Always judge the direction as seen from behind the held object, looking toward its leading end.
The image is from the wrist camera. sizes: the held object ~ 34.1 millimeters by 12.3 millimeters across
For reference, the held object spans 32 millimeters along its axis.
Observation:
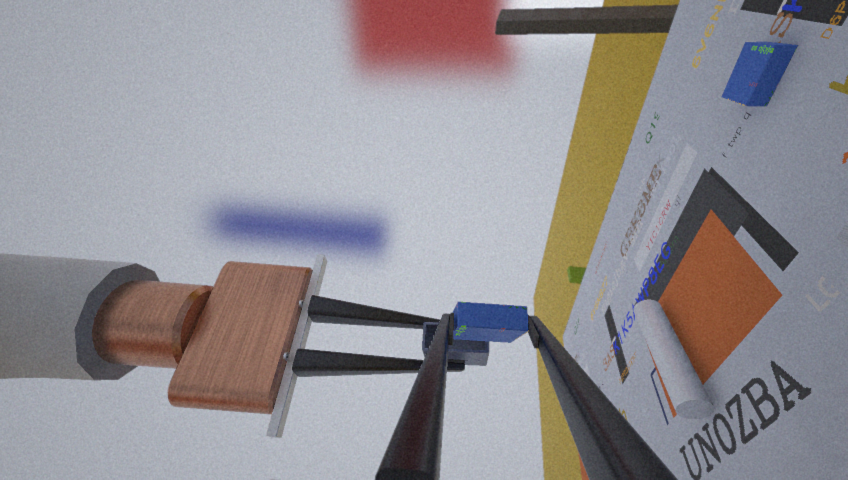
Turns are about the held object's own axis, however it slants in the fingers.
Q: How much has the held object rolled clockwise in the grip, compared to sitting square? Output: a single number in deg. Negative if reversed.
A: 0.1
